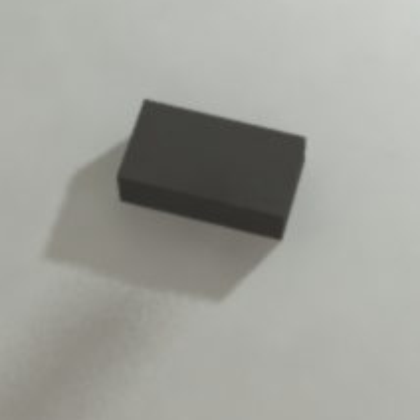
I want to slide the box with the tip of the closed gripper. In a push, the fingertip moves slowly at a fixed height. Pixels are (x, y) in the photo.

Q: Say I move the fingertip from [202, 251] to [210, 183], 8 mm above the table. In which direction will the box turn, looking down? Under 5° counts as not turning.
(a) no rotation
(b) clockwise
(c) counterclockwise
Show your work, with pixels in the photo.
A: In the photo, it goes mostly up.
The center of mass is at [212, 169]. Projected to the push's height, it's at [212, 174].
The push's line passes through the center of mass.
Pushing up, through the center of mass, slides it with almost no turn.
Answer: a
